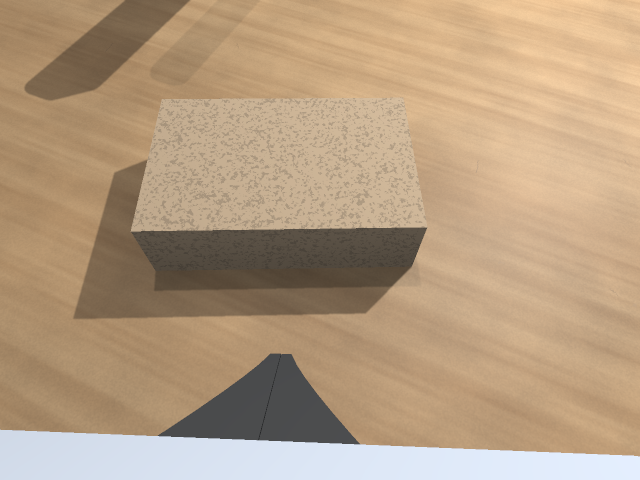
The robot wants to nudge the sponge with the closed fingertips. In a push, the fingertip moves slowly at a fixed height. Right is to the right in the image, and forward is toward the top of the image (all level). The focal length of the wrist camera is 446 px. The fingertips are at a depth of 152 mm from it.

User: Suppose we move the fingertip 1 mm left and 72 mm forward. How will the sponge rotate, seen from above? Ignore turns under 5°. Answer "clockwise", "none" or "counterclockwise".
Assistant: none
